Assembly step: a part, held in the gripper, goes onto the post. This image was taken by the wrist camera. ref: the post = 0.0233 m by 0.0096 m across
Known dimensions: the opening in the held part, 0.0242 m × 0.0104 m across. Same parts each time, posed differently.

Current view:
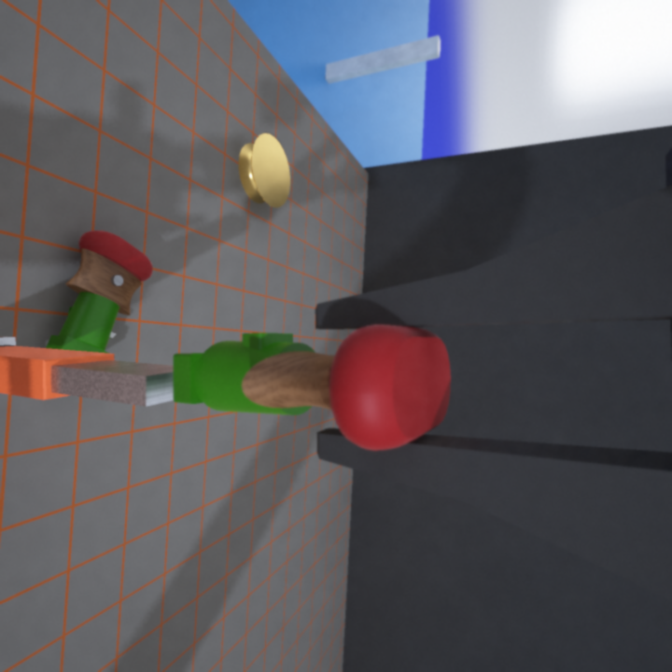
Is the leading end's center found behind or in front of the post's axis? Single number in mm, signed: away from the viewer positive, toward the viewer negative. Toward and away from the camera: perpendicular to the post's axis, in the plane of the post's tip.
2.2

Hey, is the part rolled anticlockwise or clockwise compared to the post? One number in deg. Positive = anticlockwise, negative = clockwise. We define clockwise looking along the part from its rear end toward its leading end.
-2.7

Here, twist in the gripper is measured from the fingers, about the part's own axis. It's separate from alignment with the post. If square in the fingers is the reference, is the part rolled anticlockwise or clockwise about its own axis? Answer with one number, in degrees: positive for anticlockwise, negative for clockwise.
0.0

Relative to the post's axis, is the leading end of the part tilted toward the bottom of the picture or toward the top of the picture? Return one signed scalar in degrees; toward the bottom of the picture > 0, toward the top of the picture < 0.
1.9

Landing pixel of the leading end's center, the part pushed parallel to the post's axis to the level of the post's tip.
(181, 372)

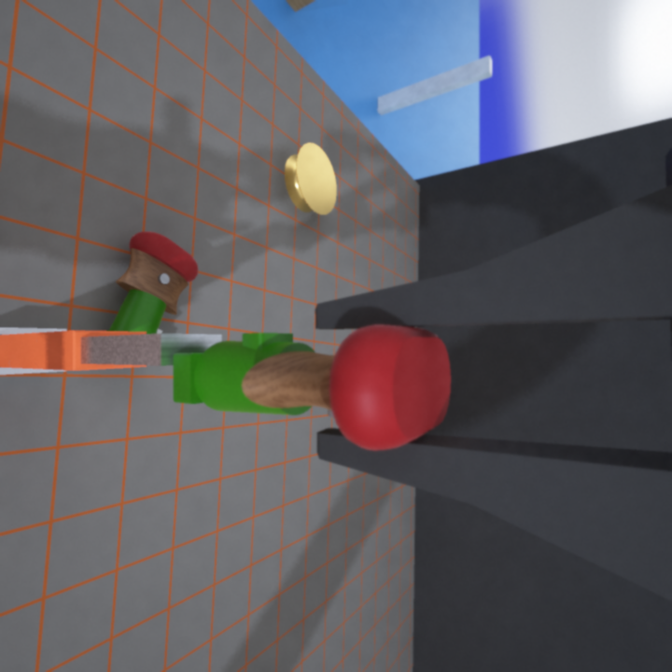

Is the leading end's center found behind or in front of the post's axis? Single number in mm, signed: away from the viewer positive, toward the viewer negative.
6.6

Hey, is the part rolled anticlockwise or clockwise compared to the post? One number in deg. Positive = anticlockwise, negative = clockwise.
0.0

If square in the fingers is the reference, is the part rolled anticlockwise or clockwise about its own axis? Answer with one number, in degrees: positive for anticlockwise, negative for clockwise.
0.0

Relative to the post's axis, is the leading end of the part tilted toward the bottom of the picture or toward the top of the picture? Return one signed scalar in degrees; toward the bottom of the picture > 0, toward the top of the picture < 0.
0.0

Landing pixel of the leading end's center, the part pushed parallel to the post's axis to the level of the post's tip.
(209, 374)

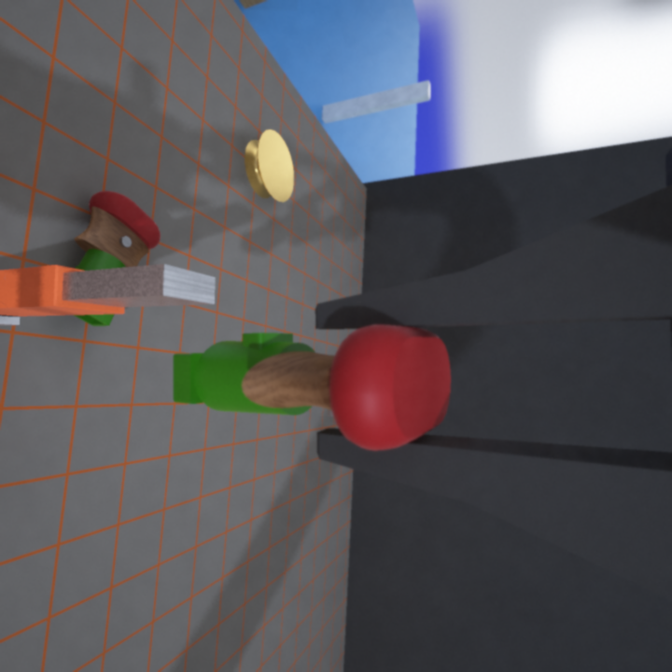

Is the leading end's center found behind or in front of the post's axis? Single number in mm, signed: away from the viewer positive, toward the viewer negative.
2.7

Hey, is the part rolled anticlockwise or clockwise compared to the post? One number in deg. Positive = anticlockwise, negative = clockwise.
1.8

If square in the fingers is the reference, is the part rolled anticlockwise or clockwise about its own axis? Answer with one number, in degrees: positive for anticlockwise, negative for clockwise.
0.0

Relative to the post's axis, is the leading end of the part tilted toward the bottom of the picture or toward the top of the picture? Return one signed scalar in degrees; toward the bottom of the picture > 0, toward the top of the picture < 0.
1.7

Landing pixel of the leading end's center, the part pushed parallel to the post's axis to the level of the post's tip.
(197, 374)

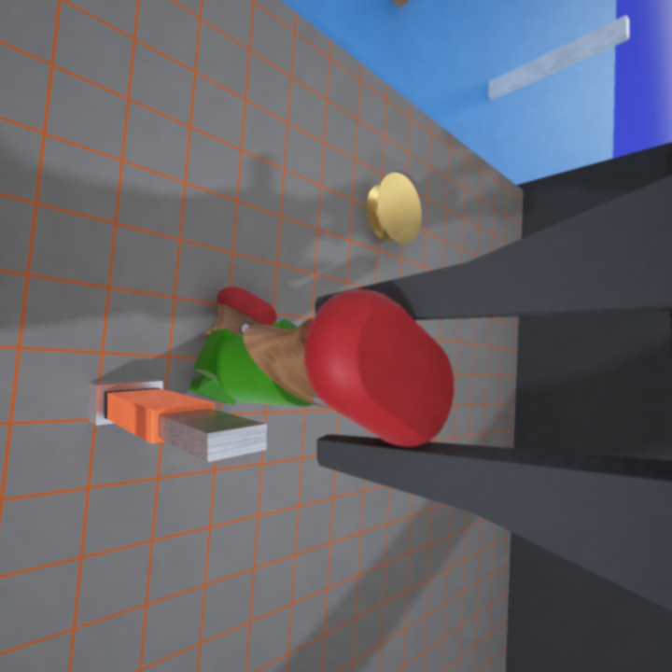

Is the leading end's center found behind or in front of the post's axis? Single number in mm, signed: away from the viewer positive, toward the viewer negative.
-9.9

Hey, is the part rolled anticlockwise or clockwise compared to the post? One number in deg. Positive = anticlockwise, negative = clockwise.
-29.2

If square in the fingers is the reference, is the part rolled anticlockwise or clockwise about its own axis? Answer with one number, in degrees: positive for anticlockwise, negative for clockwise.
-29.4

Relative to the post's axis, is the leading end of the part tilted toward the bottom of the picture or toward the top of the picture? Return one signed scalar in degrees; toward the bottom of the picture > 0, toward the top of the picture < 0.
2.5

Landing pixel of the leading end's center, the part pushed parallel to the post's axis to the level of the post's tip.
(234, 367)
